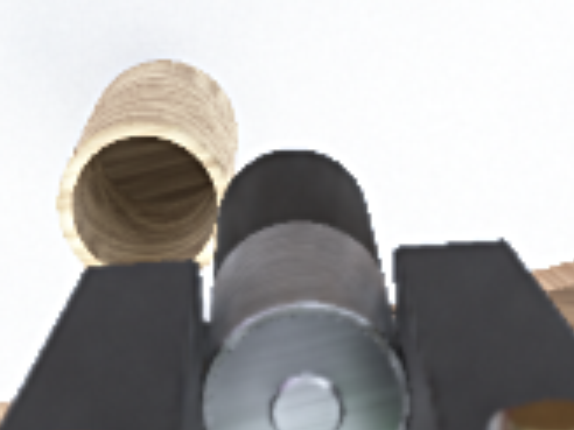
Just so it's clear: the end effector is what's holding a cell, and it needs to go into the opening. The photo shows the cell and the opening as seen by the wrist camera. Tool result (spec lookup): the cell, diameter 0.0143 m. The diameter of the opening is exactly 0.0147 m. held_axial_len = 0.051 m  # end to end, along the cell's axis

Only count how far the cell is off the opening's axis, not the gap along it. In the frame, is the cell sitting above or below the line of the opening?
Above

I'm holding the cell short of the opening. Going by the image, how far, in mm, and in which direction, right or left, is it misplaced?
14.7 mm, right

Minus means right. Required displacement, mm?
14.7 mm
